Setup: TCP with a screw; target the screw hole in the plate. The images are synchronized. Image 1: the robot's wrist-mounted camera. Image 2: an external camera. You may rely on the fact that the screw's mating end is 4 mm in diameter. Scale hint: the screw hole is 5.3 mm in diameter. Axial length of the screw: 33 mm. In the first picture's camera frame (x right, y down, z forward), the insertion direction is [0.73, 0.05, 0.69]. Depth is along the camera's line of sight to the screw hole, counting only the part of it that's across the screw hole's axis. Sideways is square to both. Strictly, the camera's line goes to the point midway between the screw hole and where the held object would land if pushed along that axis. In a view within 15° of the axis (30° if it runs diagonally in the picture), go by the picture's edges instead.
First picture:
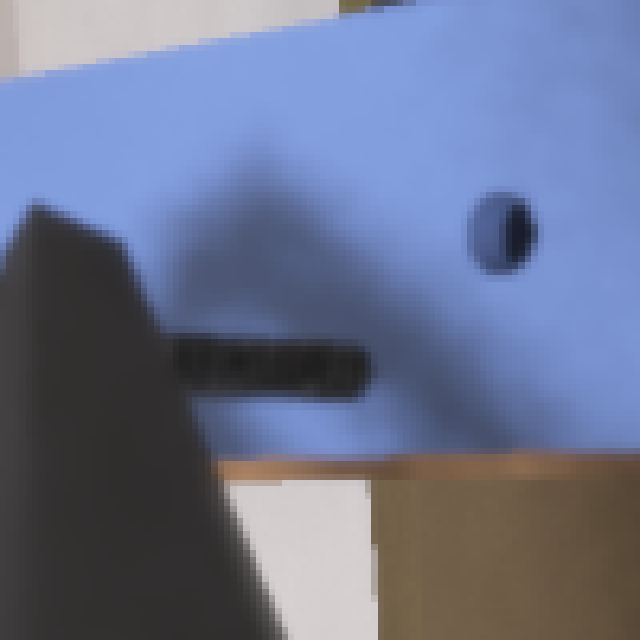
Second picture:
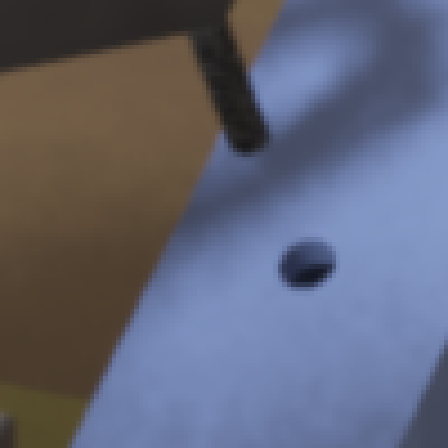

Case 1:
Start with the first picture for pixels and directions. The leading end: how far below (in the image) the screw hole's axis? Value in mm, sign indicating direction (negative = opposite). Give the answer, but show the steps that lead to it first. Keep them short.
Leading end at (352, 372), screw hole at (501, 233)
Gap along the axis ≈ 4.3 mm
Pushed straight in, it lands at (394, 372)
Its miss has a component of 141.8 px down in the image
Scale that way ≈ 15.7 px/mm
Offset = 141.8 / 15.7 = 9.0 mm
Answer: 9.0

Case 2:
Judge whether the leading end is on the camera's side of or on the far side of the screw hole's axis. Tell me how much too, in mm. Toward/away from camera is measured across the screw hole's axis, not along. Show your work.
The first picture: leading end at (352, 372), screw hole at (501, 233)
The second picture: leading end at (249, 139), screw hole at (307, 264)
Let g be the gap along the axis, d the offset away from the first picture's camera, and s the offset downward in the first picture
s ≈ 9.0 mm
In the first picture it looks 8.7 mm out along the axis: 0.58 g + 0.81 d - 0.04 s = 8.7
In the second picture it looks 0.2 mm across the axis (right is positive): 0.76 d - 0.65 s = 0.2
Solving: g = 4.5 mm, d = 8.0 mm
Answer: 8.0 mm to the far side
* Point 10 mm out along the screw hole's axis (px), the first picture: (402, 227)
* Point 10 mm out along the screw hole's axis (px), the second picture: (276, 200)
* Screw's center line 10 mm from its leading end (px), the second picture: (223, 69)
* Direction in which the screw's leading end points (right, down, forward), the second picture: [0.22, 0.56, 0.80]
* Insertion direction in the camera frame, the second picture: [0.27, 0.52, 0.81]
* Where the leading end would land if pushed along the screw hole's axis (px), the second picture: (262, 167)
